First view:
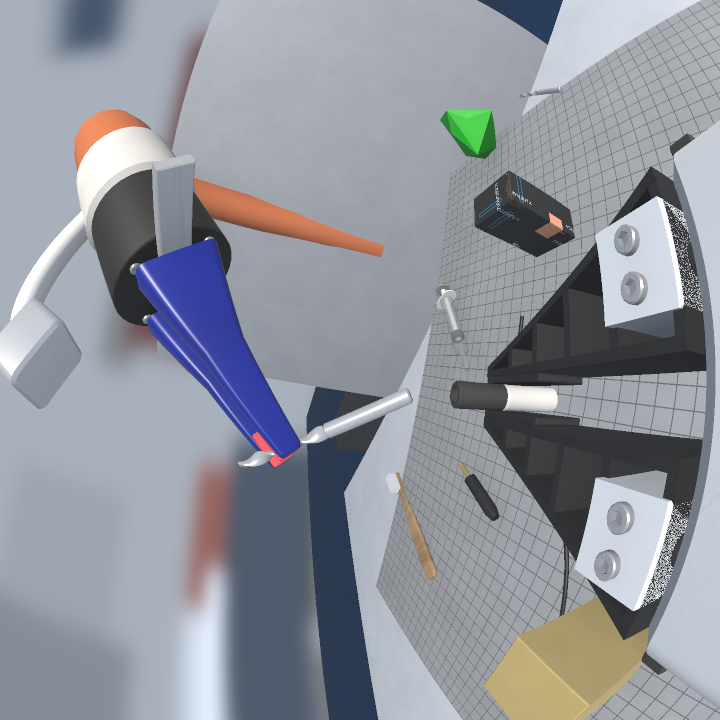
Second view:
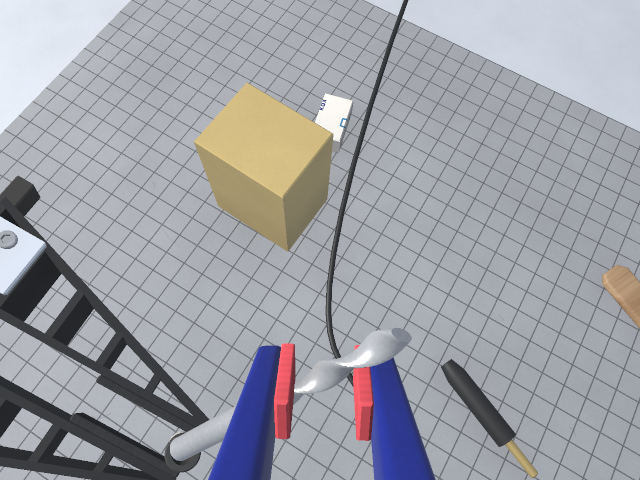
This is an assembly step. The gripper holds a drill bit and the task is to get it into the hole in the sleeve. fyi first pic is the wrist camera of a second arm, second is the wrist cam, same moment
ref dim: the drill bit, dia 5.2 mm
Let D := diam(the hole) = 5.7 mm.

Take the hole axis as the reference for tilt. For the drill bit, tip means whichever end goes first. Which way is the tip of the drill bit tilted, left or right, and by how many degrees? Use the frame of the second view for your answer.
Left, 29 degrees
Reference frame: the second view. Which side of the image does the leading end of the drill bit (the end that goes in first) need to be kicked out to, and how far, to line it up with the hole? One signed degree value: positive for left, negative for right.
-29°
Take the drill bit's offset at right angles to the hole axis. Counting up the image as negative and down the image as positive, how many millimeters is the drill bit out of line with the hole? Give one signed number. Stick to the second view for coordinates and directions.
-1.7 mm
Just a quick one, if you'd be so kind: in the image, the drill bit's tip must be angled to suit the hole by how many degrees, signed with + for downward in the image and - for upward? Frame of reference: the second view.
-17°
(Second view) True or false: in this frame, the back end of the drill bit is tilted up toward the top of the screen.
True
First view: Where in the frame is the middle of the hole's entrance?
[454, 394]
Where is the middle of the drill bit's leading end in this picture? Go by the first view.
[410, 394]
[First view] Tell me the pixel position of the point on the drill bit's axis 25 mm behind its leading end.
[340, 425]
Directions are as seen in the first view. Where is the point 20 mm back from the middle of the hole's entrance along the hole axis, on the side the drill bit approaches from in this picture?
[395, 390]
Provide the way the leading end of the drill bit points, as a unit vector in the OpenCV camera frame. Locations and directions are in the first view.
[0.89, -0.42, -0.19]
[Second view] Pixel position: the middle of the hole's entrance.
[182, 453]
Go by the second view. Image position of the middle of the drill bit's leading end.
[178, 449]
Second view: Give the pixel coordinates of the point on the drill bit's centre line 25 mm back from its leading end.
[243, 416]
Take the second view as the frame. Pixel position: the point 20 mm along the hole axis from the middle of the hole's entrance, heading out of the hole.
[183, 459]
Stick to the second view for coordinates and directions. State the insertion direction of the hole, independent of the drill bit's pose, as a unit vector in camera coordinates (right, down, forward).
[-0.25, 0.32, 0.92]
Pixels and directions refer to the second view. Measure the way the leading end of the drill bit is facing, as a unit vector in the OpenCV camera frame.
[-0.68, 0.49, 0.55]
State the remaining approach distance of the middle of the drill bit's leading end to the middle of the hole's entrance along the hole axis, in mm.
15.6 mm
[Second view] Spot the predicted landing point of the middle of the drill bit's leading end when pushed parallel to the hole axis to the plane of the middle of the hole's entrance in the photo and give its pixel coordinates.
[179, 446]
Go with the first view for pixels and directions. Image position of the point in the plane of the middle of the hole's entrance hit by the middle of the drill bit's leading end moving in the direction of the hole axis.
[456, 397]
